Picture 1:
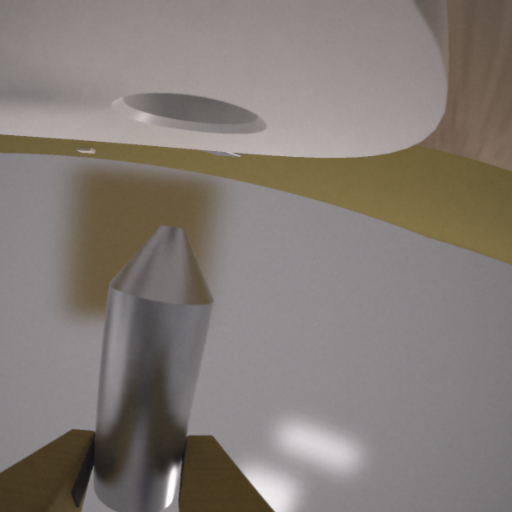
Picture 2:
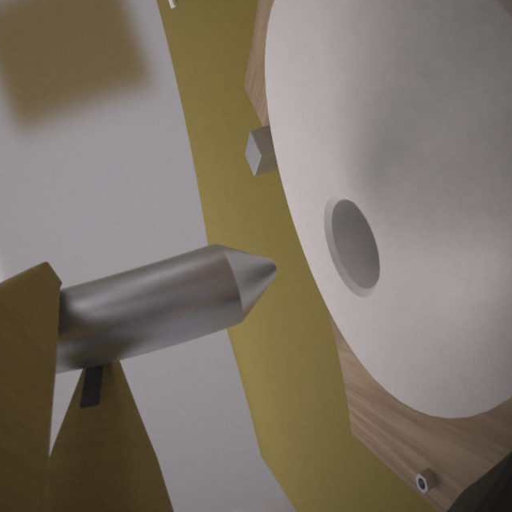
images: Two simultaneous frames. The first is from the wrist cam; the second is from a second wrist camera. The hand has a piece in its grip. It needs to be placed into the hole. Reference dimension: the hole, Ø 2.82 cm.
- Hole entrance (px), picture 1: (188, 116)
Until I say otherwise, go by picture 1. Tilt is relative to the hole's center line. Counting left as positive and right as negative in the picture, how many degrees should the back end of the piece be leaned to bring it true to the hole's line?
-3°
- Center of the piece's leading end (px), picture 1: (173, 227)
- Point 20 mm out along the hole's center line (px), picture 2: (291, 269)
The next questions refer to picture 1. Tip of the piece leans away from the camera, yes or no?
Yes
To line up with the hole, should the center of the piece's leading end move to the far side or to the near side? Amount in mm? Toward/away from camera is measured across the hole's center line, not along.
3.8 mm to the near side
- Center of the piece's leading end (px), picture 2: (272, 266)
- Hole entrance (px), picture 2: (349, 246)
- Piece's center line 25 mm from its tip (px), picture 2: (192, 295)
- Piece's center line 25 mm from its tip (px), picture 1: (155, 333)
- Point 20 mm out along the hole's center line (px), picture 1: (175, 208)
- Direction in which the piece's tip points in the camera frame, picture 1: [0.18, -0.95, -0.25]
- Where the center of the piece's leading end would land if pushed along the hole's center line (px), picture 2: (342, 240)
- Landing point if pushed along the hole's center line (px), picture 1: (188, 120)
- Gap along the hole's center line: 24.4 mm
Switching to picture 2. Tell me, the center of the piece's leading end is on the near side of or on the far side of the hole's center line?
Far side
